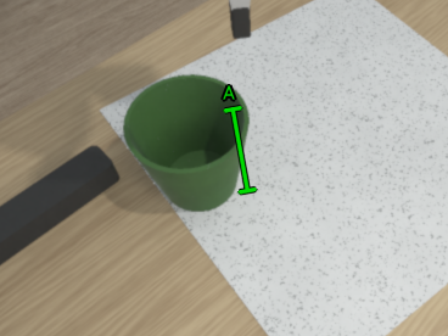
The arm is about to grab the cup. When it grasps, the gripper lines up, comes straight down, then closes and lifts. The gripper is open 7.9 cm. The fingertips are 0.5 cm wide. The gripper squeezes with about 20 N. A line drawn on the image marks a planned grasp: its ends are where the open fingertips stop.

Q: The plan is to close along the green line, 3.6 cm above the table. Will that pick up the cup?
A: No.
